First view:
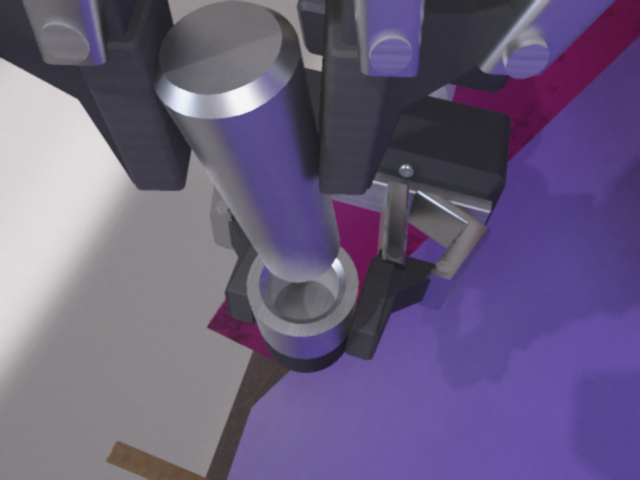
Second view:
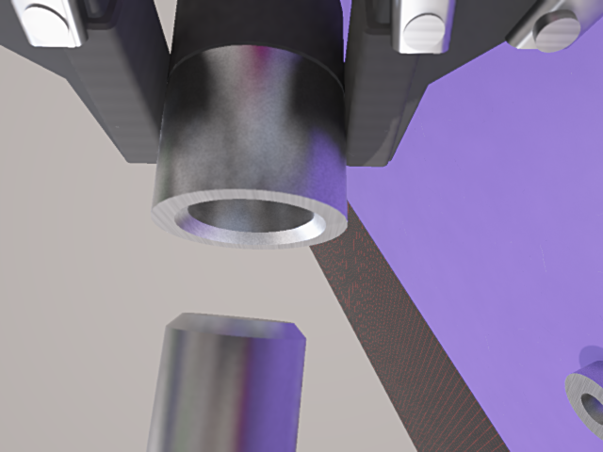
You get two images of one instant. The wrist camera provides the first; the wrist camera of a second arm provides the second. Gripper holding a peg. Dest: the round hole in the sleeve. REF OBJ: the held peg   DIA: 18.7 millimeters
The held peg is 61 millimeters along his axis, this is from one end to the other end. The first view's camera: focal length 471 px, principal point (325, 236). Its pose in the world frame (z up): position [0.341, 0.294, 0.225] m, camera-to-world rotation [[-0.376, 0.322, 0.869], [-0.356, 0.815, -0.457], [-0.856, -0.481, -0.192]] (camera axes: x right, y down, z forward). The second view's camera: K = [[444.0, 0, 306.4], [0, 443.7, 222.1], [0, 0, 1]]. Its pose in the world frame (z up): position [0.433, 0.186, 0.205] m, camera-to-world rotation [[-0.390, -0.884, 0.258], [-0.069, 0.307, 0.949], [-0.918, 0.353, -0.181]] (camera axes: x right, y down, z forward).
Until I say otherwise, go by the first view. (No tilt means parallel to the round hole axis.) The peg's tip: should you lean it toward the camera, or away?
toward
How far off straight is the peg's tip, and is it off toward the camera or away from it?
4°, away from the camera
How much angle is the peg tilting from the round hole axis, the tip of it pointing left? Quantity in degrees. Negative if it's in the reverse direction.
-7
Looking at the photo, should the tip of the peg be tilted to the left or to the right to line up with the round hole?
To the left.
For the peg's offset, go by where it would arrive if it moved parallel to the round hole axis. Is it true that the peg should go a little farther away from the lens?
No
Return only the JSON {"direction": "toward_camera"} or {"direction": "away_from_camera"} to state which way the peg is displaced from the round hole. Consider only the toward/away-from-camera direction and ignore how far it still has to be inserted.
{"direction": "away_from_camera"}
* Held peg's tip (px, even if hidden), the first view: (301, 247)
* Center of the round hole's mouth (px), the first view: (302, 282)
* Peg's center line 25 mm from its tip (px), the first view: (280, 195)
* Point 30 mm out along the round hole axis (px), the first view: (296, 223)
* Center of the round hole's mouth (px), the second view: (251, 225)
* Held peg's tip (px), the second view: (239, 317)
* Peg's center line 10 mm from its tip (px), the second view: (229, 395)
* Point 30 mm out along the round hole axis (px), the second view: (240, 444)
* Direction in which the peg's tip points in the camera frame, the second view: [0.09, -0.98, 0.20]
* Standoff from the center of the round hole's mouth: 14 mm
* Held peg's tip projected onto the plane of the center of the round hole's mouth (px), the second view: (244, 219)
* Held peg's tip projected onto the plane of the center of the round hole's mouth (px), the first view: (303, 272)
